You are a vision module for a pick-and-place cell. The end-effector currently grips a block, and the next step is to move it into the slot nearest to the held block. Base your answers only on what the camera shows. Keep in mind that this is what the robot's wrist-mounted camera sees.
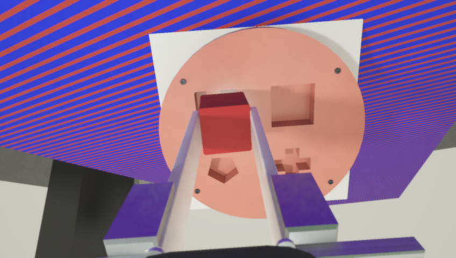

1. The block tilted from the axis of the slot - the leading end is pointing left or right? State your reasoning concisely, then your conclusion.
Leading end at [223, 114]
30 mm back along its center line: [225, 128]
If it were straight, that would be at [223, 128]
The difference has a component of 2.4 px right
At about 1.45 px/mm, that's 2.4 / 1.45 = 1.7 mm
Its rear end leans asin(1.7 / 30) = 3° that way, so its leading end points left
Answer: left

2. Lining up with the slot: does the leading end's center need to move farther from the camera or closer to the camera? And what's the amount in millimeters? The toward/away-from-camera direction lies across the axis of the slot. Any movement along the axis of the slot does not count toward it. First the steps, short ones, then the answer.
Leading end at [223, 114], slot at [217, 111]
Gap along the axis ≈ 8.7 mm
Pushed straight in, it lands at [223, 110]
Its miss has a component of 0.9 px closer to the camera
Scale that way ≈ 1.16 px/mm
Offset = 0.9 / 1.16 = 0.8 mm
Answer: 0.8 mm farther

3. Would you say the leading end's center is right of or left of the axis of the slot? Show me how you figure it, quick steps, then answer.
Leading end at [223, 114], slot at [217, 111]
Gap along the axis ≈ 8.7 mm
Pushed straight in, it lands at [223, 110]
Its miss has a component of 6.2 px right
Scale that way ≈ 1.23 px/mm
Offset = 6.2 / 1.23 = 5.0 mm
Answer: right

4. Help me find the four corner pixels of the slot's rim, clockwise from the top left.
[193, 91], [237, 88], [240, 129], [198, 132]

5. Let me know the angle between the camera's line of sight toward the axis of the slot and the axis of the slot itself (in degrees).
19

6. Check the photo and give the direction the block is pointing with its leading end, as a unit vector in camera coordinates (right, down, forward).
[-0.07, -0.35, 0.94]

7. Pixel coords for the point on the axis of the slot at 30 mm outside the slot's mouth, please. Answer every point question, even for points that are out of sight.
[216, 124]
